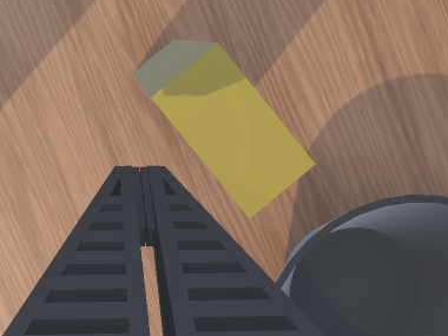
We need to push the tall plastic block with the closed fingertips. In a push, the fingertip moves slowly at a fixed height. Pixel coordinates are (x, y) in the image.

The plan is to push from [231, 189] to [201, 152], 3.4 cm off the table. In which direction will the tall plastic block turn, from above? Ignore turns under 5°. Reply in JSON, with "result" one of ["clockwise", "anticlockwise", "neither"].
{"result": "clockwise"}
